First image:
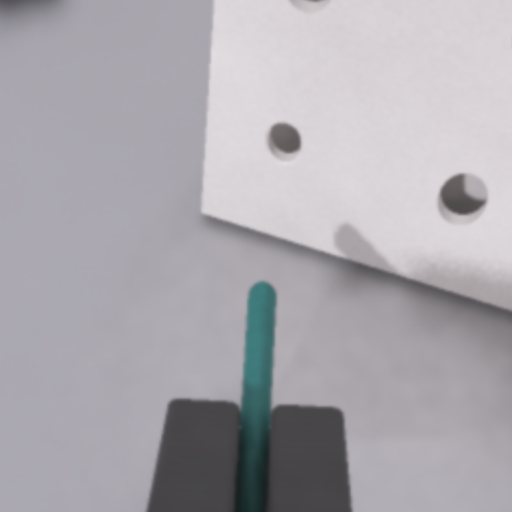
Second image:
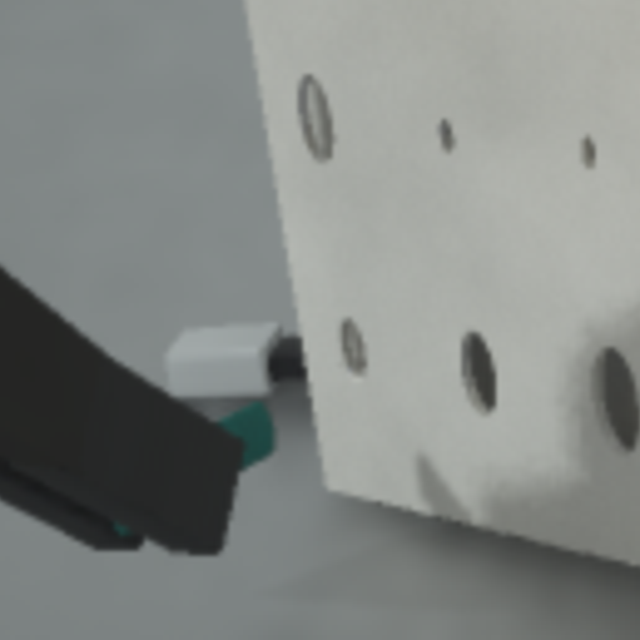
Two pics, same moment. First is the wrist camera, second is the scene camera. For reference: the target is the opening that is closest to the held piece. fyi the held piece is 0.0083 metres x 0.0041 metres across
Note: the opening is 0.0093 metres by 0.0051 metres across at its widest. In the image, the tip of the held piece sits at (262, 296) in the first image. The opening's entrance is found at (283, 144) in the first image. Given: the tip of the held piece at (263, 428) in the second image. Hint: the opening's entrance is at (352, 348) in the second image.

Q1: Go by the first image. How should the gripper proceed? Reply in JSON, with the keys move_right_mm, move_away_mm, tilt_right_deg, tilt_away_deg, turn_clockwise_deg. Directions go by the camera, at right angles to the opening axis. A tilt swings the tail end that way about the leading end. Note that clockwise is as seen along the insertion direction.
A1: {"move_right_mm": -4.8, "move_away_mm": -4.1, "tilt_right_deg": -14, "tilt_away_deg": 4, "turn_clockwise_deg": 3}
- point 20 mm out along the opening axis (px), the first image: (241, 255)
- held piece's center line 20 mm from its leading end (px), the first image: (255, 423)
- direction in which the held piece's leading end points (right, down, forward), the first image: [0.04, -0.89, 0.46]
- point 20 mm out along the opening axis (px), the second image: (252, 388)
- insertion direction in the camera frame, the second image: [0.65, -0.42, 0.64]
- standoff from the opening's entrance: 22.6 mm
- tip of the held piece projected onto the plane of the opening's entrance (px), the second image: (375, 382)
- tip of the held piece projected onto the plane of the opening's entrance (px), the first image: (308, 171)
